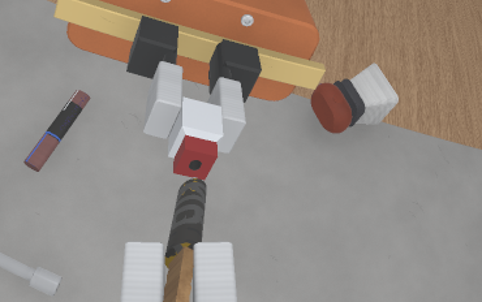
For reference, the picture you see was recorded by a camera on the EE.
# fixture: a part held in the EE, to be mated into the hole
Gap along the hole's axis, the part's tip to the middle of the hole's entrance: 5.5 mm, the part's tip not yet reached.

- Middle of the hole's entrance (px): (195, 165)
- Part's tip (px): (193, 182)
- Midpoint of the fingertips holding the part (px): (178, 258)
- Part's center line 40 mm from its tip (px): (179, 273)
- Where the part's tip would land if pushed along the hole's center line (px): (193, 168)
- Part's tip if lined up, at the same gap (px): (195, 178)
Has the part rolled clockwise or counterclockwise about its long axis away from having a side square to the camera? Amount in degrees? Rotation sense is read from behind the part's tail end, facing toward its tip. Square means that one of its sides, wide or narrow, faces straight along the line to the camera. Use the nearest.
Can't tell exactly from this view: probably between 48° clockwise and 13° clockwise. A closer look or another angle would help.
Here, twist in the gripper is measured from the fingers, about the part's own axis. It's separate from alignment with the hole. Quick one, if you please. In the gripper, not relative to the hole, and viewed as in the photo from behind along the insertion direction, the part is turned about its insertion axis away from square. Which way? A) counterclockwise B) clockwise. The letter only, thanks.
B
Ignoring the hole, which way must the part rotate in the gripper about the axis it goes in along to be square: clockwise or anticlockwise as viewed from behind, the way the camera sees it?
anticlockwise
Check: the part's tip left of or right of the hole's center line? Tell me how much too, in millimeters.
Left, 0.5 mm
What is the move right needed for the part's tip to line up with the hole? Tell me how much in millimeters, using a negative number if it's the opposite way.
0.5
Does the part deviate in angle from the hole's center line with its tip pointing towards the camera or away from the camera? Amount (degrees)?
Away, 16°
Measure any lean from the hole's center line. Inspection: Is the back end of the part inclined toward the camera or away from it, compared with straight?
The back end is inclined 16° toward the camera.
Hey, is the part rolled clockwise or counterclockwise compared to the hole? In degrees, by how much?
Hard to tell from this view: probably between 29° clockwise and 6° counterclockwise. A closer look or another angle would help.
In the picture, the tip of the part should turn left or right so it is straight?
left
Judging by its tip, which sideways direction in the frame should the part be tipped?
Left
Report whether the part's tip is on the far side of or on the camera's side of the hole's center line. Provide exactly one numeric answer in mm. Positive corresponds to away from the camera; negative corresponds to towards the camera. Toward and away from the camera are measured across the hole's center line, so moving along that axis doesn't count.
1.6
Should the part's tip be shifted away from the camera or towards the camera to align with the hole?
Towards
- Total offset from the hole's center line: 1.6 mm
